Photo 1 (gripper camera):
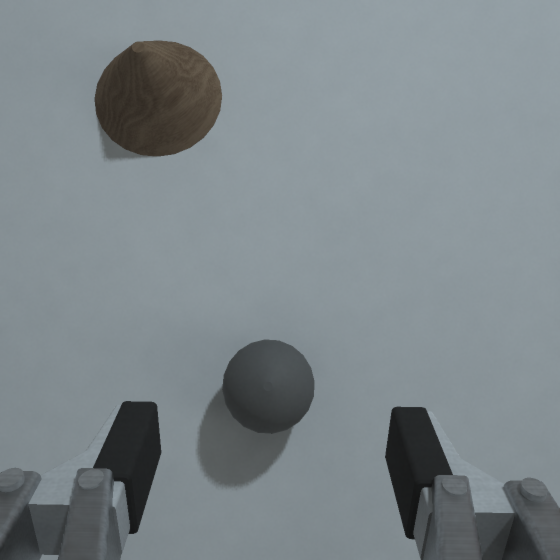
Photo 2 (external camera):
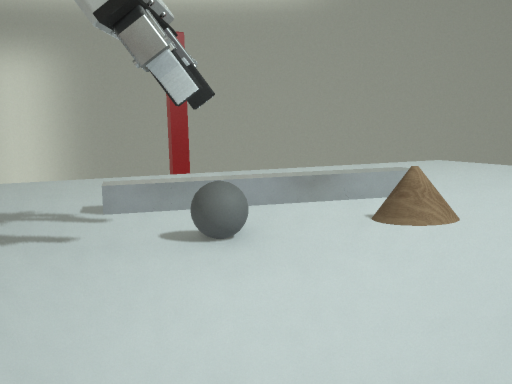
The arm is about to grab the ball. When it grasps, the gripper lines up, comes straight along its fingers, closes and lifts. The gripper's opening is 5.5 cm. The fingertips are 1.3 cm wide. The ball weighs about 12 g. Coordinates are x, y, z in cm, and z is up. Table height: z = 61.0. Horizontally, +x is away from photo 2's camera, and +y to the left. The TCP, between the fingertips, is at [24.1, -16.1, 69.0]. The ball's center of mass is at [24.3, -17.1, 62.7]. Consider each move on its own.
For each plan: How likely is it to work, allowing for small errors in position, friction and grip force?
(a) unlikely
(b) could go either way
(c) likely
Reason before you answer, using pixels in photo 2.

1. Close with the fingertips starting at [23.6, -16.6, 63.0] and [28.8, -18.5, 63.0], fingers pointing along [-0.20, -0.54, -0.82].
Open fingertips: [209, 206] and [244, 194]
Their height above the table: 2.0 cm
Way in: a finger hits the ball at [196, 195].
Answer: a

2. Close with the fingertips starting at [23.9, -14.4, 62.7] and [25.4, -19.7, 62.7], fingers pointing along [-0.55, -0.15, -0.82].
Open fingertips: [172, 211] and [263, 205]
Their height above the table: 1.7 cm
Way in: clear.
The fingers overlap it by 1.5 cm from their tips.
Width at the pads: 3.2 cm
Once gripped, the pads press on it about 10° from head-on.
Weight: about 12 g
Center of mass: [219, 209]
The pads can hold that.
Answer: c

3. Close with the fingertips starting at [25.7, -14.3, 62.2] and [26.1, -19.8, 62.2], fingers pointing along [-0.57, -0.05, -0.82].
Open fingertips: [175, 215] and [265, 211]
Their height above the table: 1.2 cm
Way in: clear.
The fingers overlap it by 0.9 cm from their tips.
They only catch its edge, so the first finger pushes it aside.
Answer: a

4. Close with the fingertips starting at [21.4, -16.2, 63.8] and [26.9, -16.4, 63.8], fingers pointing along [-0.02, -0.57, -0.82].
Open fingertips: [198, 196] and [210, 186]
Their height above the table: 2.8 cm
Way in: clear.
The fingers overlap it by 0.3 cm from their tips.
They meet a corner or a slope.
That's too steep for friction to hold.
Answer: a
